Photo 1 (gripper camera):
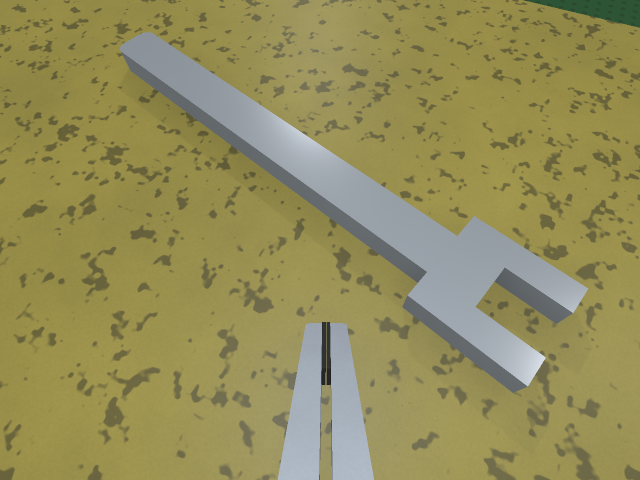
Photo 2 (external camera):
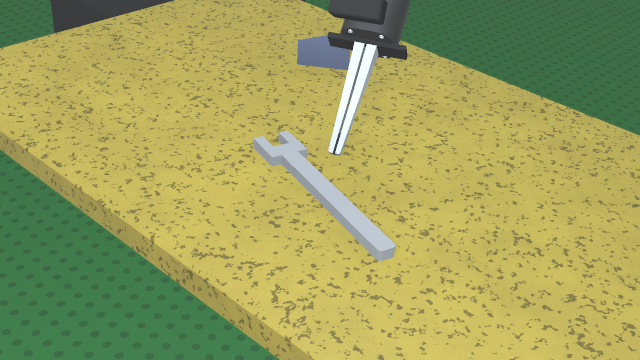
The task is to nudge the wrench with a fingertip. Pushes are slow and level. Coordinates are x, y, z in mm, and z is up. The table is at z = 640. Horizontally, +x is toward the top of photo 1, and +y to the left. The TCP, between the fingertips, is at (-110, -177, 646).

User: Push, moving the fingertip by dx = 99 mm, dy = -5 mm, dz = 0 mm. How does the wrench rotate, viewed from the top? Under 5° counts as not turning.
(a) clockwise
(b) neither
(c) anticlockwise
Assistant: c

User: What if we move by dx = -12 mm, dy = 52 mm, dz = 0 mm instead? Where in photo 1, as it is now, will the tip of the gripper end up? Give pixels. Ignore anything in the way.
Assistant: (156, 369)

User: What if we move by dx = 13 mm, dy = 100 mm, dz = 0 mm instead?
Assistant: (33, 291)

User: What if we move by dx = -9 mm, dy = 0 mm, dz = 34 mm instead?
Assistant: (326, 324)
